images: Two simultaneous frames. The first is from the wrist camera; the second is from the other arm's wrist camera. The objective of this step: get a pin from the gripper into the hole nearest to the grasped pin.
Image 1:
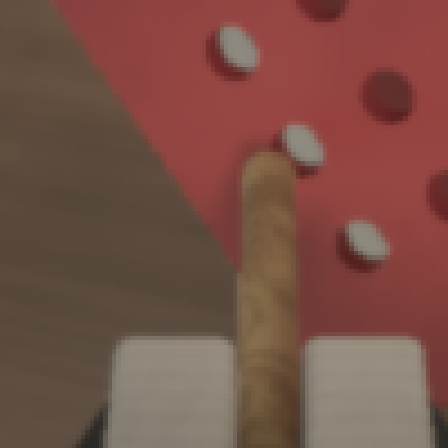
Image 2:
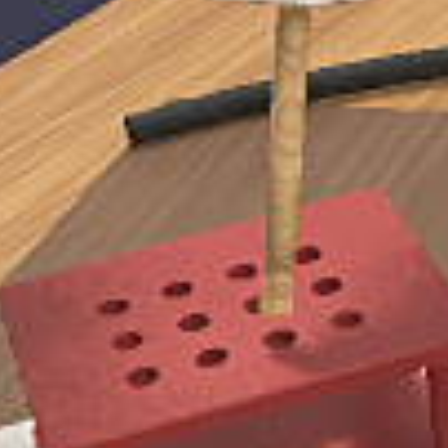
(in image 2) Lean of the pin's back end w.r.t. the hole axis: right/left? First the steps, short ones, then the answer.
Tip at (275, 312)
30 mm back along its center line: (288, 97)
If it were straight, that would be at (245, 119)
The difference has a component of 46.7 px right
At about 7.39 px/mm, that's 46.7 / 7.39 = 6.3 mm
Its back end leans asin(6.3 / 30) = 12° that way, so its tip points left
Final answer: Right
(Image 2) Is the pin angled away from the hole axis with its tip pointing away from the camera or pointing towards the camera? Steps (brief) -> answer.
If it were straight, the pin would be seen about 59° from end-on
It's seen about 76° from end-on
Its back end leans 76 - 59 = 17° away from the camera, so its tip points towards the camera
Final answer: Towards
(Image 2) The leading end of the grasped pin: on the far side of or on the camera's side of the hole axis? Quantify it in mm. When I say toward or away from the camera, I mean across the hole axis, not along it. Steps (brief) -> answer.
Image 2: tip at (275, 312), hole at (279, 338)
Image 1: tip at (269, 175), hole at (297, 151)
Let g be the gap along the axis, d the offset away from image 2's camera, and s the offset to the right in image 2
s ≈ 0.0 mm
In image 2 it looks 3.8 mm out along the axis: 0.84 g + 0.53 d = 3.8
In image 1 it looks 3.2 mm out along the axis: 0.49 g - 0.8 d + 0.36 s = 3.2
Solving: g = 5.1 mm, d = -0.9 mm
Final answer: Camera's side, 0.9 mm
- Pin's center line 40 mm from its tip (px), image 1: (269, 422)
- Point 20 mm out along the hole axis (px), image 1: (213, 238)
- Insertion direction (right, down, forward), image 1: [0.36, -0.49, 0.79]
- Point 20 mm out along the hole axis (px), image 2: (260, 216)
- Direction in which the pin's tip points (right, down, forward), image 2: [-0.05, 0.94, 0.33]
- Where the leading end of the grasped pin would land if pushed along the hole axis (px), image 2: (280, 341)
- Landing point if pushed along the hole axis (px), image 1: (289, 155)
